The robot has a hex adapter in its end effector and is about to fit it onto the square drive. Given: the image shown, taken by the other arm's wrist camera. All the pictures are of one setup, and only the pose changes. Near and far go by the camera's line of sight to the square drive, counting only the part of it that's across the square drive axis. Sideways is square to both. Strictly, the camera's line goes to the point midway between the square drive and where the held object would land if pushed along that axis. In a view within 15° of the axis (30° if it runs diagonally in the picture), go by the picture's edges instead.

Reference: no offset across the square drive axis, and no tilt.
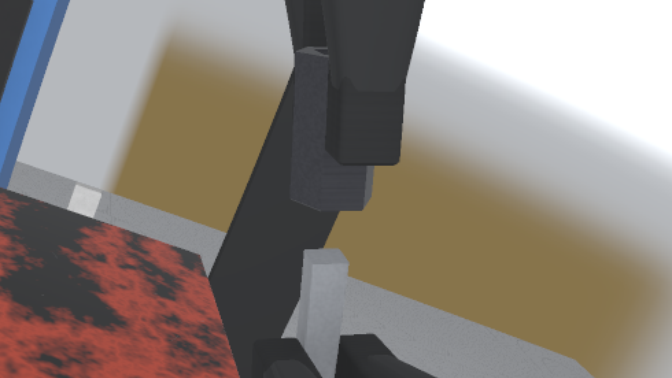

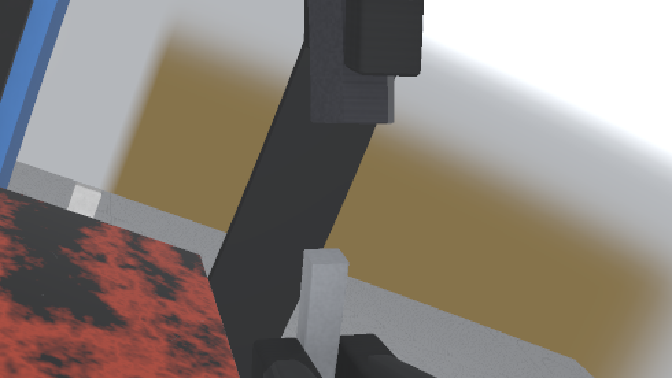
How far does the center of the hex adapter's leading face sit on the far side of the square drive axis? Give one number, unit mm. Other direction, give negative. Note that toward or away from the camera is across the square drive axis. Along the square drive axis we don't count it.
0.0
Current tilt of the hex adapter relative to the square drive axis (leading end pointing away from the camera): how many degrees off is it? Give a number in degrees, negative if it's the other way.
-11.6
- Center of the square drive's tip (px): (326, 256)
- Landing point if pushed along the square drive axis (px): (342, 257)

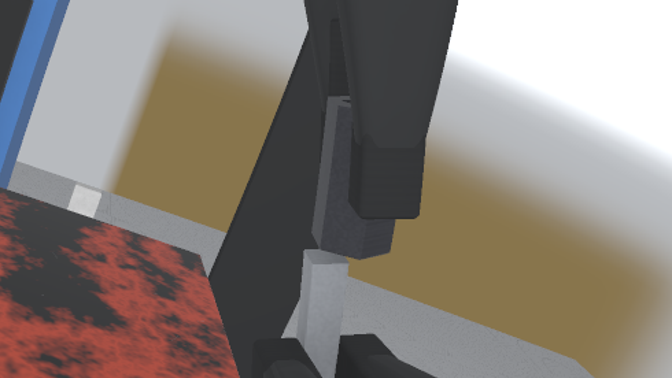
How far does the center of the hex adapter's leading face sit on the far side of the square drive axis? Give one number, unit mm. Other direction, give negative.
+1.5
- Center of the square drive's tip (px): (326, 256)
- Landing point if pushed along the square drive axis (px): (348, 254)

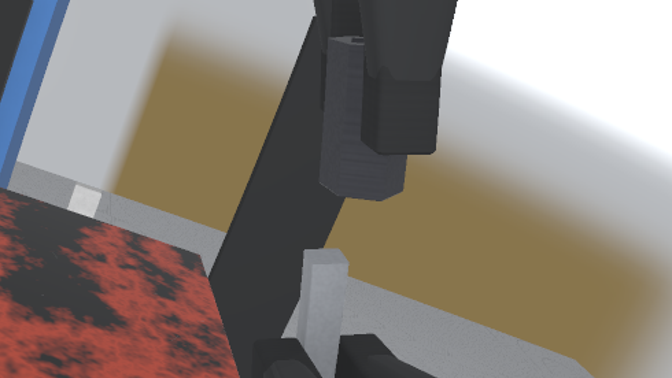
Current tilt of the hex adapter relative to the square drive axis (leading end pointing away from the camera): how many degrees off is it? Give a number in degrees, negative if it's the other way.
+0.1
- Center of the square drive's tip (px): (326, 256)
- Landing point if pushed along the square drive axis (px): (354, 255)

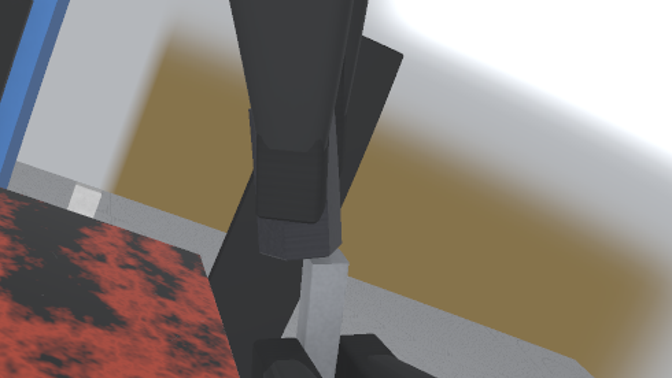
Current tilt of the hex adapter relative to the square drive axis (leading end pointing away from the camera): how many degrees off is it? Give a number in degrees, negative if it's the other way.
-7.1
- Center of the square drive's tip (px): (326, 256)
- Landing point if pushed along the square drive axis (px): (300, 257)

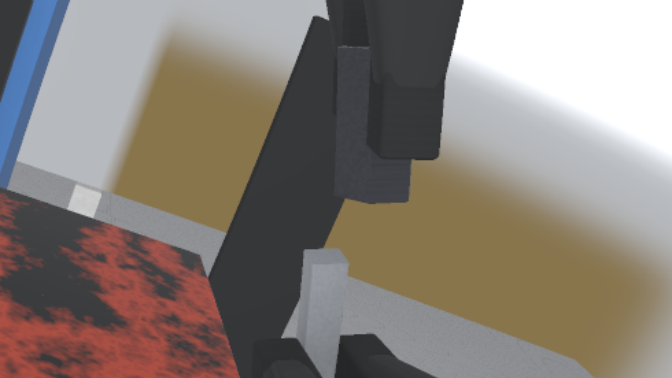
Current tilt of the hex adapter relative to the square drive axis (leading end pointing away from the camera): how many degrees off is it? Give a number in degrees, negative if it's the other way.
-5.2
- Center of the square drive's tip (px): (326, 256)
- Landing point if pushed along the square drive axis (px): (366, 255)

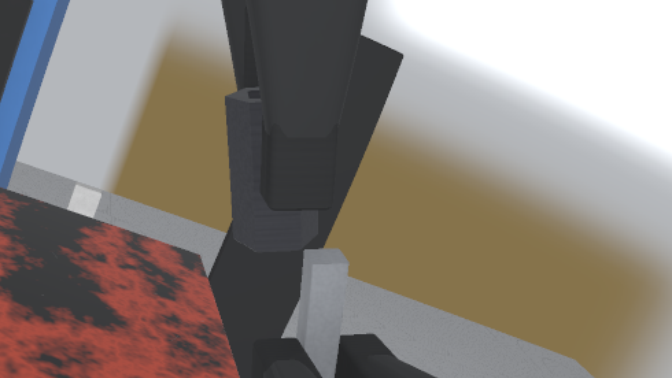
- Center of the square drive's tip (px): (326, 256)
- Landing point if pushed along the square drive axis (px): (274, 257)

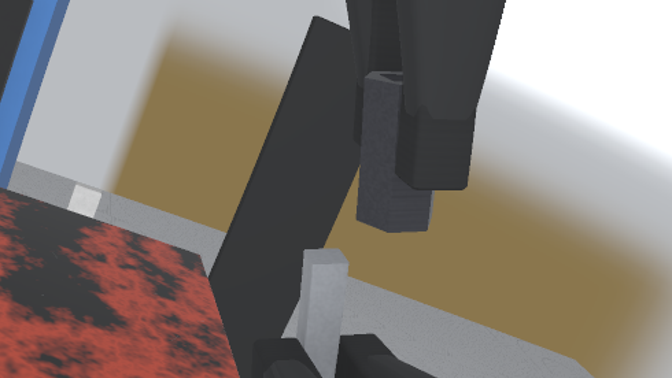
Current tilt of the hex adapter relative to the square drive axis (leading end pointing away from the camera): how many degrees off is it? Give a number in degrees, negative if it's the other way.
+0.3
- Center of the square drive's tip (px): (326, 256)
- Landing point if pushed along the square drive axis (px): (390, 254)
